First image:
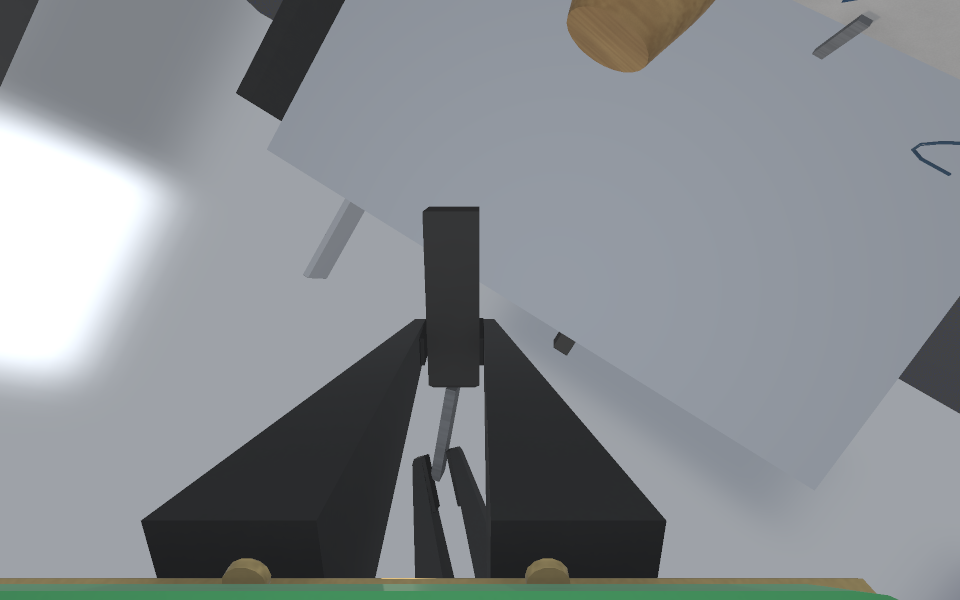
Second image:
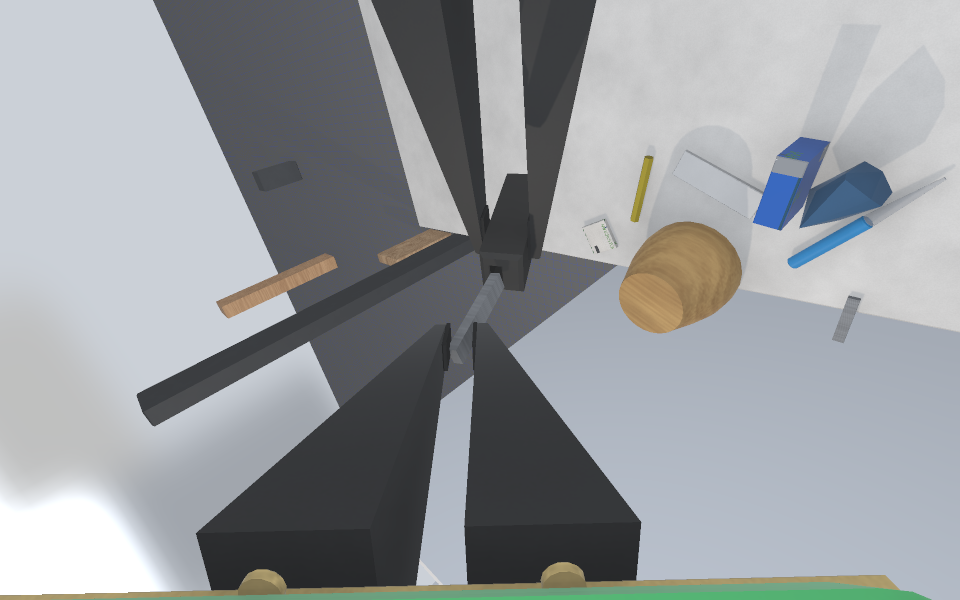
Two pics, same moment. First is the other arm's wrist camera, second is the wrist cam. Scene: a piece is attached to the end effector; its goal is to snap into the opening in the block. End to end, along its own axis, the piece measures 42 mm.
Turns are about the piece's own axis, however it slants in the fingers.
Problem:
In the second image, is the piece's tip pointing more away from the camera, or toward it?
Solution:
Away
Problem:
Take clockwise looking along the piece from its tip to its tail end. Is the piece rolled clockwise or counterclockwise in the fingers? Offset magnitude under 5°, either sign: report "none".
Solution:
Clockwise
